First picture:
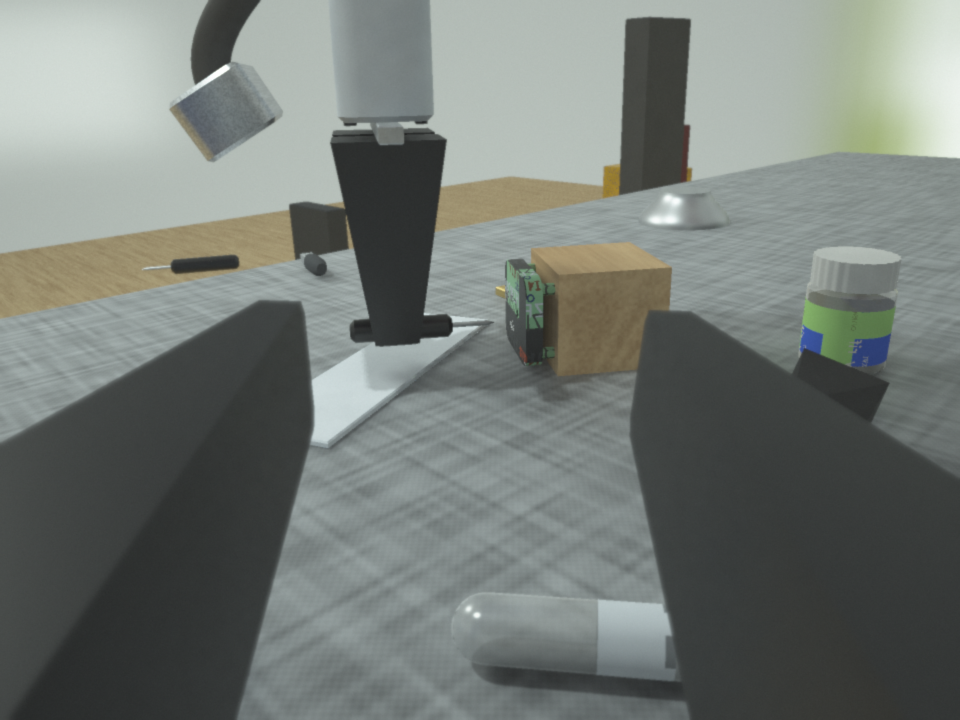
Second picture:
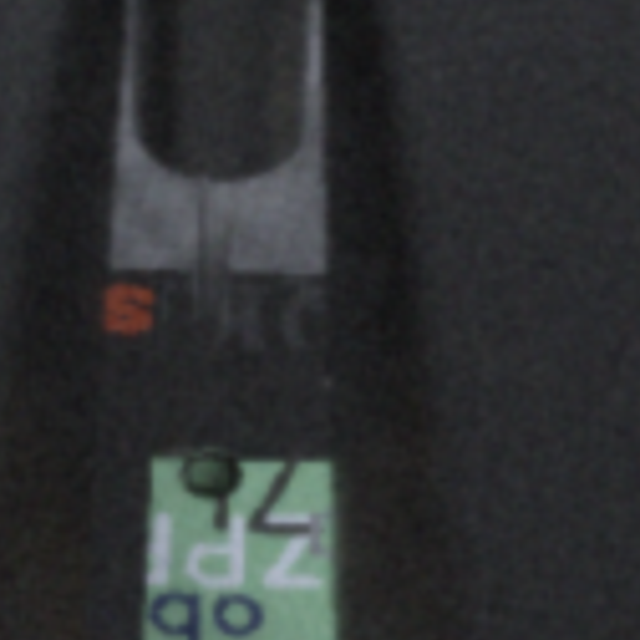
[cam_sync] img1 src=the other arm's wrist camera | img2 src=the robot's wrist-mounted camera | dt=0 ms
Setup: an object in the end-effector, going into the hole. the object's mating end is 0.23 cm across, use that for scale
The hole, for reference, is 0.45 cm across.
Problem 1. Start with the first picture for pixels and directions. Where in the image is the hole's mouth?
(517, 313)

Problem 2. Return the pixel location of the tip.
(494, 322)

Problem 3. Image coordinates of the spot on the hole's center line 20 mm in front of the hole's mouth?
(471, 316)

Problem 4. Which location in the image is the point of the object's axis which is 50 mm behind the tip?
(378, 329)

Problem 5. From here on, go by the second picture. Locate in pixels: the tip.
(211, 347)

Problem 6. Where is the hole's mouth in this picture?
(210, 474)

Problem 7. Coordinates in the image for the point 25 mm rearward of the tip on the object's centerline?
(220, 66)

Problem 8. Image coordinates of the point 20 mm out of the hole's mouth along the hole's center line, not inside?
(217, 283)

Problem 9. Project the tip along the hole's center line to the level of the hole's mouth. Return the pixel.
(209, 438)

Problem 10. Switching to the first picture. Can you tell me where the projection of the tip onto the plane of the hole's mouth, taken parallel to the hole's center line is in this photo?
(517, 320)

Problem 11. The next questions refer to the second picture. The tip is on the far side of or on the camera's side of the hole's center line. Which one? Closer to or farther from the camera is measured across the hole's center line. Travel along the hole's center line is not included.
far side

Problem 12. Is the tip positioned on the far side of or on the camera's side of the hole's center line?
far side
